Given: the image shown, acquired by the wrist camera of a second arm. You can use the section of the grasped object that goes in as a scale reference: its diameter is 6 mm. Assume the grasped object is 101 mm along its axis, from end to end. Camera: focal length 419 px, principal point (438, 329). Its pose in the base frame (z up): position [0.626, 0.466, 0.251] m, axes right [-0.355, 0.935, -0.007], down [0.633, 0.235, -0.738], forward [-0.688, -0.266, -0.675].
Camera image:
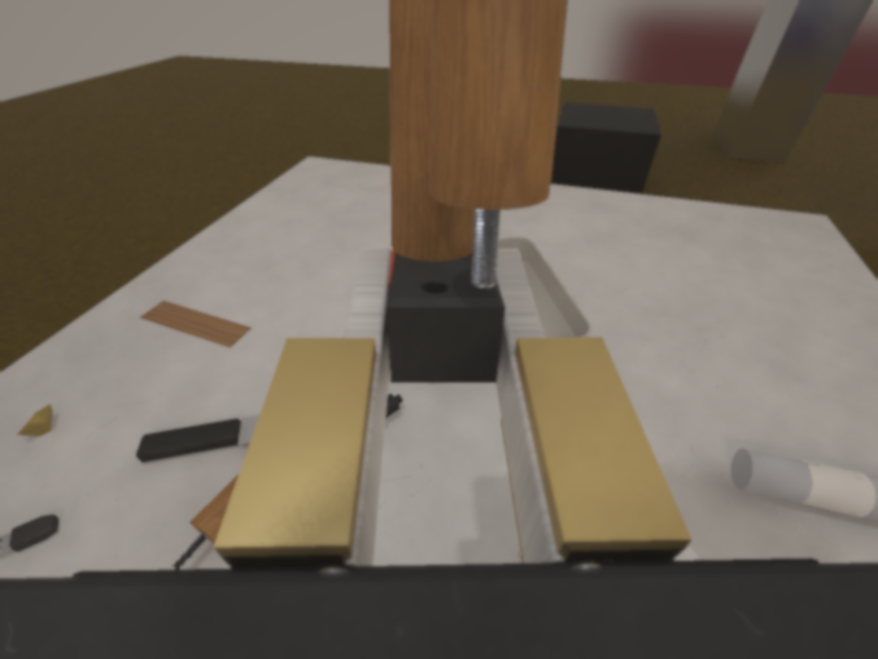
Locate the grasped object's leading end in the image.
(483, 282)
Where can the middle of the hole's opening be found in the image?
(435, 286)
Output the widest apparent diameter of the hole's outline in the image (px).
26
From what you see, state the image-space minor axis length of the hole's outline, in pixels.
12
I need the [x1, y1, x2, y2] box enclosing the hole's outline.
[422, 280, 448, 292]
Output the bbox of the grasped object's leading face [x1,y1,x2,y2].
[471, 277, 495, 288]
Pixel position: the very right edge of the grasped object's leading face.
(495, 283)
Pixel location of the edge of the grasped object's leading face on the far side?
(483, 277)
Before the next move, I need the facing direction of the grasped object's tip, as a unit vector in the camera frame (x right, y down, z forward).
[0.01, 0.84, 0.55]
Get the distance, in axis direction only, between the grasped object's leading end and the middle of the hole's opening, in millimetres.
1.8
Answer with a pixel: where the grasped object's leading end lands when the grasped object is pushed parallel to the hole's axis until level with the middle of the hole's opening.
(483, 289)
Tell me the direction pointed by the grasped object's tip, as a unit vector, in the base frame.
[0.15, 0.06, -0.99]
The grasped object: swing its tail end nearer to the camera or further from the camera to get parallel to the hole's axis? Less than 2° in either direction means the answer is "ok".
ok
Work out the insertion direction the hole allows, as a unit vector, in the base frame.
[0.16, 0.04, -0.99]
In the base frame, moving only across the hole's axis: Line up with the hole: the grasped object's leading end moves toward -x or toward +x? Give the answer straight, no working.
+x
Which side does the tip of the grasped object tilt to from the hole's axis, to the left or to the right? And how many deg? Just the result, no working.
1° right
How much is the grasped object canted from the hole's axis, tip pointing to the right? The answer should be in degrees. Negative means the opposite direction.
1
